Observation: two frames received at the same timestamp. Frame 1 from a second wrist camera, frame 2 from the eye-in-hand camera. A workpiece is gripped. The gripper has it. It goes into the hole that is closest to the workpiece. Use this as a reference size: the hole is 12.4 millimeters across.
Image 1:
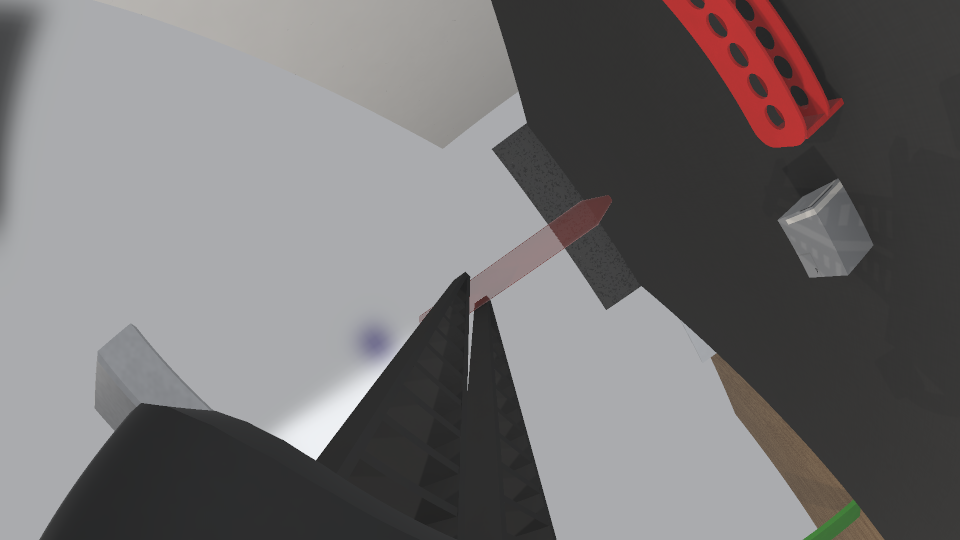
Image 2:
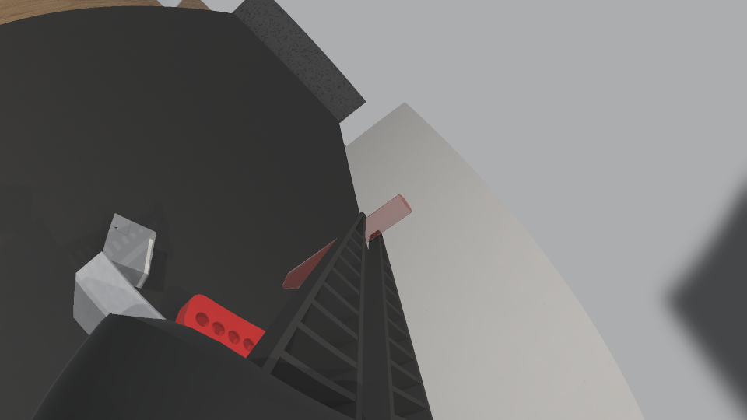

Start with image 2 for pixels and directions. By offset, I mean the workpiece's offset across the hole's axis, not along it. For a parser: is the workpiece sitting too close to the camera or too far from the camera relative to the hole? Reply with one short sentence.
It is too close to the camera.
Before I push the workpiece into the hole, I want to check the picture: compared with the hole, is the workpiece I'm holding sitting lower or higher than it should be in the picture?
lower
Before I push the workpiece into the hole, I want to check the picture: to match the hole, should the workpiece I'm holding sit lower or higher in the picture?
higher
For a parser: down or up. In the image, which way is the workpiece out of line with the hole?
down
